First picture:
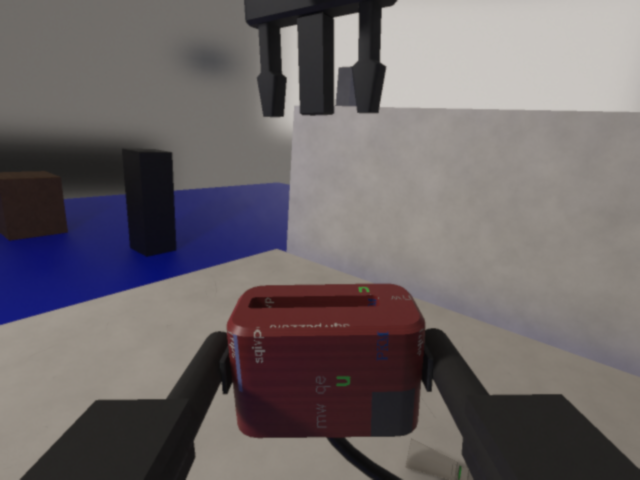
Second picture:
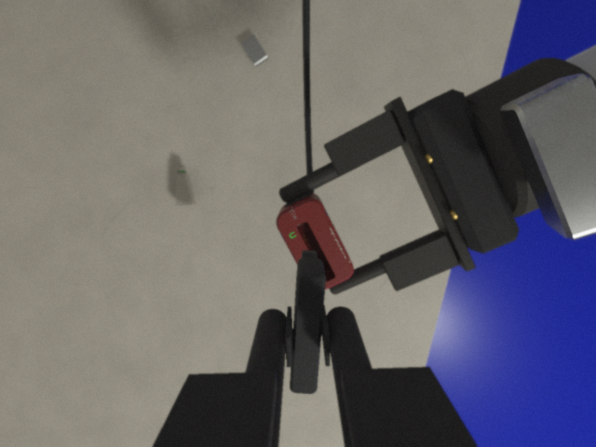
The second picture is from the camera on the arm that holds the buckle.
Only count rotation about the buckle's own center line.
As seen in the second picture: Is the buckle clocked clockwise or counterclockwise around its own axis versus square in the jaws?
Clockwise
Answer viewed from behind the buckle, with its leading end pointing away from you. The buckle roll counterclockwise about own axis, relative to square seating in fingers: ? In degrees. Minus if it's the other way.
-6
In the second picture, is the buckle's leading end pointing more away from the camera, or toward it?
Away
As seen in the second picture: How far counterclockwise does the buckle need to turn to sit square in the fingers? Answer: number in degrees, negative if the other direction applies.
6
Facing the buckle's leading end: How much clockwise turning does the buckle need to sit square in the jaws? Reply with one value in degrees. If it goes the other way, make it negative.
6
